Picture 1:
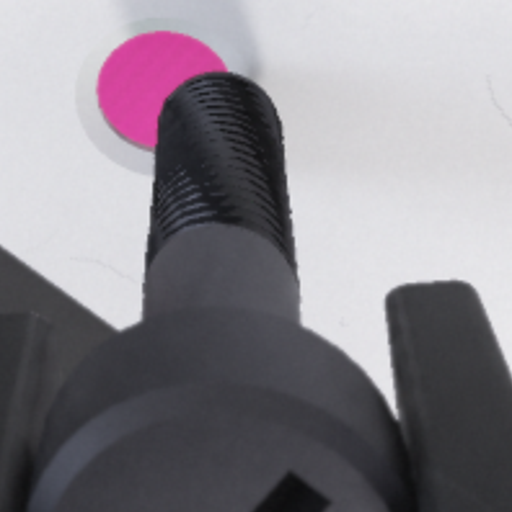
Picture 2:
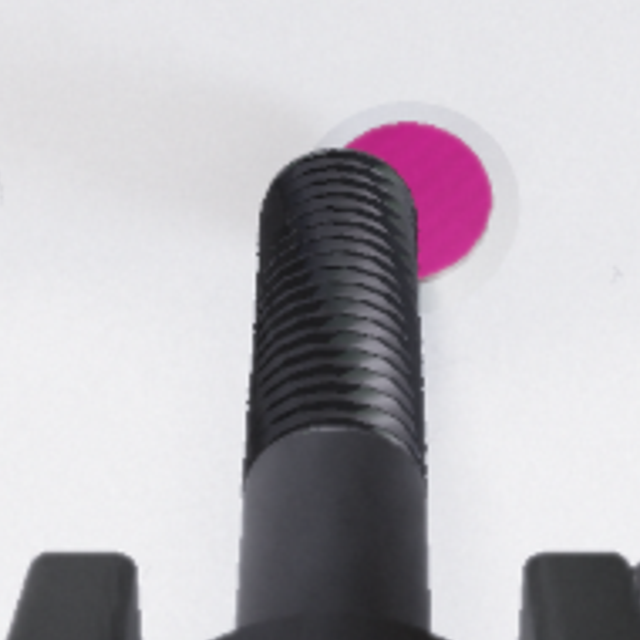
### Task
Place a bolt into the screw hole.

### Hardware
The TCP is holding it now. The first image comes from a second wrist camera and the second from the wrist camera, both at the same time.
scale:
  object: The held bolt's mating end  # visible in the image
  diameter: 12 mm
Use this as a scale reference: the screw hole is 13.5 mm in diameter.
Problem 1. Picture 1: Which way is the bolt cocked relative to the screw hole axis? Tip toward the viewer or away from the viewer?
Away

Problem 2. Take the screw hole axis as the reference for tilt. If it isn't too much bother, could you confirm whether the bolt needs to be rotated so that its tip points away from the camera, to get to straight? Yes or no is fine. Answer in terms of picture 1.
No

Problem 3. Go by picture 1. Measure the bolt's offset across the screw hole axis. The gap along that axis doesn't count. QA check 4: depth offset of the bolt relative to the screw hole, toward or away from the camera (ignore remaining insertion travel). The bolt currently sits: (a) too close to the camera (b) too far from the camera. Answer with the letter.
b

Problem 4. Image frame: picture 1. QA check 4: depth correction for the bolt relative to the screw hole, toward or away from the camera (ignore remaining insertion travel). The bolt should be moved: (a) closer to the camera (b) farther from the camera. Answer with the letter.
a

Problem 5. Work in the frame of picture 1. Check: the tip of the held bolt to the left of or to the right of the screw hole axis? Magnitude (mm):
Right, 5.4 mm

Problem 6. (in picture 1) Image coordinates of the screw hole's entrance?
[164, 98]

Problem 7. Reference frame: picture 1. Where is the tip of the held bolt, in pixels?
[219, 127]

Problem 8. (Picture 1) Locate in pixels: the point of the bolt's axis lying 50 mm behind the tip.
[221, 408]

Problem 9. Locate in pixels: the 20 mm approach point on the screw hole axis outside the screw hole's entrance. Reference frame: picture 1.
[158, 210]

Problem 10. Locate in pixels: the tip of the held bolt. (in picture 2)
[338, 213]

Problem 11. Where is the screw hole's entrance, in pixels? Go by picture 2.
[406, 211]

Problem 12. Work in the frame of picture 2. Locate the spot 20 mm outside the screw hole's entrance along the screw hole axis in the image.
[414, 326]

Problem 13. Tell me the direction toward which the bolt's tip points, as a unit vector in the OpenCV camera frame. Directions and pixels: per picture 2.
[0.01, -0.67, 0.74]

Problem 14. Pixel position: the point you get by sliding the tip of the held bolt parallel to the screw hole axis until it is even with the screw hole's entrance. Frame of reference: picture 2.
[338, 193]

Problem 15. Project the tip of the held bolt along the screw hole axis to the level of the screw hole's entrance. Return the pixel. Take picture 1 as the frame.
[219, 107]

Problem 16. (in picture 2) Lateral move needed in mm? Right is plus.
5.1 mm

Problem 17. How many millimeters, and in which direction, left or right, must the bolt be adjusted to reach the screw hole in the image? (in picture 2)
5.1 mm, right
